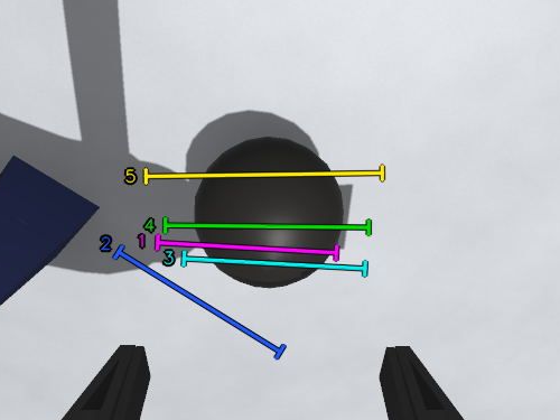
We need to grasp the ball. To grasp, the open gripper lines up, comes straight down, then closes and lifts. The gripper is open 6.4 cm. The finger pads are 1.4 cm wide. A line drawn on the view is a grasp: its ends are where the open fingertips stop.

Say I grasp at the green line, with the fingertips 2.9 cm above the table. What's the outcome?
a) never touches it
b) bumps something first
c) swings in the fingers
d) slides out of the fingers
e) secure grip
e
